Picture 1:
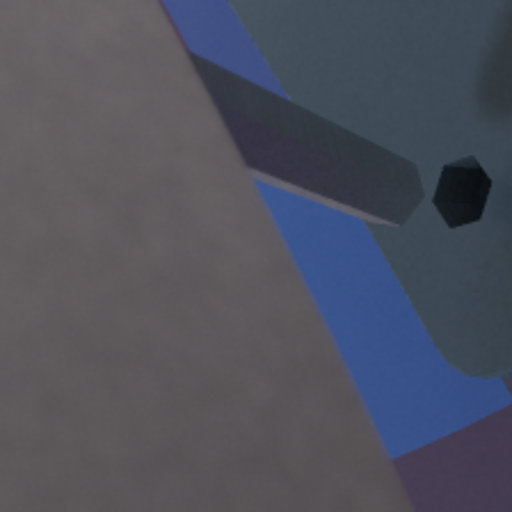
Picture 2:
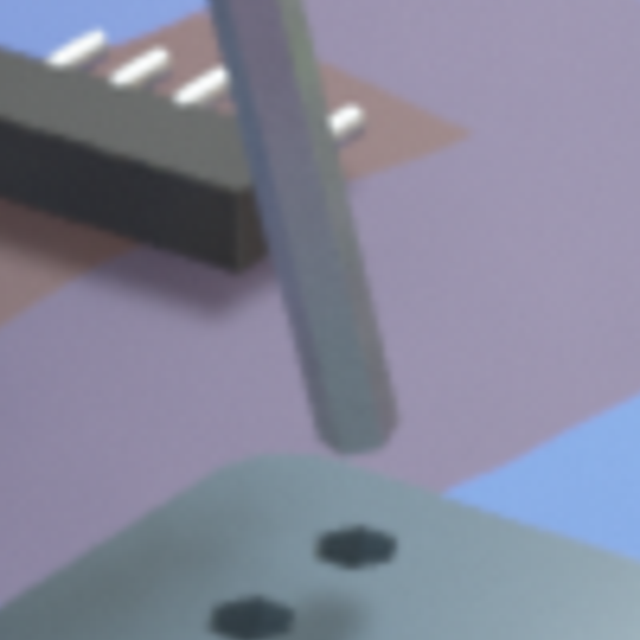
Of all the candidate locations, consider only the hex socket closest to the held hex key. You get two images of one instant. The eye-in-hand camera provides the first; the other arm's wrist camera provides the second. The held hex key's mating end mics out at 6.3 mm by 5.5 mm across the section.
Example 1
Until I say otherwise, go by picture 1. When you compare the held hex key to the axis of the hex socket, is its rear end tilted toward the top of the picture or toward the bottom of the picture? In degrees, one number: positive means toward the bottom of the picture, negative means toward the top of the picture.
-8

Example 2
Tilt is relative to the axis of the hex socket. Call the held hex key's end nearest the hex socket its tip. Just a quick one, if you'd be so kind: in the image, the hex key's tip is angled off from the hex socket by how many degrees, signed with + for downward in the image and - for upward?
+8°

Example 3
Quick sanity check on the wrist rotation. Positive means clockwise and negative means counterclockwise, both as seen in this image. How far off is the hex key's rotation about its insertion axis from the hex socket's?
18°

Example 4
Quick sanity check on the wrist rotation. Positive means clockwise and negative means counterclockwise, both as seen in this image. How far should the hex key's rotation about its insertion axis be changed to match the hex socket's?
-18°

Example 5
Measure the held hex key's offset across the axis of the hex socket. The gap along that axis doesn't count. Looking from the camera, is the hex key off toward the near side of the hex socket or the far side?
Far side

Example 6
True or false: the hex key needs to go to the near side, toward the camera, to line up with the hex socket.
True

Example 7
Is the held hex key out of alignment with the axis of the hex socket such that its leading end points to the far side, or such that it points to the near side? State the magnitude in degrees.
Far side, 11°

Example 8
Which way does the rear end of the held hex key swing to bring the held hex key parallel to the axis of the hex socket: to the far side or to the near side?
Far side
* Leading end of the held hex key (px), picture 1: x=395, y=194
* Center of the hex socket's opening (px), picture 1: x=461, y=192
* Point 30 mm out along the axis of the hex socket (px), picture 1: x=231, y=168
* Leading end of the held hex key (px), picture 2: x=360, y=434
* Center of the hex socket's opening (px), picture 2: x=355, y=547
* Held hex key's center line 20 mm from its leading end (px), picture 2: x=306, y=214
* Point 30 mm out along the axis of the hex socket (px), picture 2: x=346, y=182
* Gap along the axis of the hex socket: 9 mm
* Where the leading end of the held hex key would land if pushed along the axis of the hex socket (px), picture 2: x=362, y=542
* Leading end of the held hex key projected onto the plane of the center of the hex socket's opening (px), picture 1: x=455, y=198

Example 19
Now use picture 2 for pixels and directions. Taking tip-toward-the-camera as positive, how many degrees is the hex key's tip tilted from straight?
-10 degrees

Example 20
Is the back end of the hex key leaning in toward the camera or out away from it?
toward
